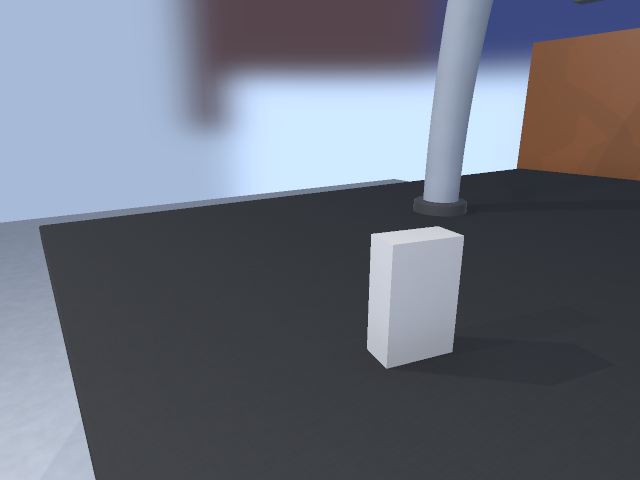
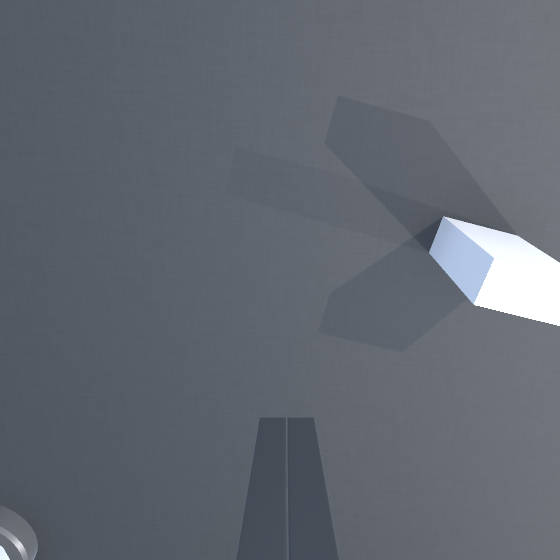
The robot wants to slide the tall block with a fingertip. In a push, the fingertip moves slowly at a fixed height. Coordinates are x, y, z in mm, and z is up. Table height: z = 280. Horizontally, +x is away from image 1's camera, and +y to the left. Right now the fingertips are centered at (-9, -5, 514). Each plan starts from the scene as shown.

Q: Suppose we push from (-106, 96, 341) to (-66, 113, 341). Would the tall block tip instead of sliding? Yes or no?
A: Yes

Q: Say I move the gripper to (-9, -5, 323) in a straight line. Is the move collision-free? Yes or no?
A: Yes

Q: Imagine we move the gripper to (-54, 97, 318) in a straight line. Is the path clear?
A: No.

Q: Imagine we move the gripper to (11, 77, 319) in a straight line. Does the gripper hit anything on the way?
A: No
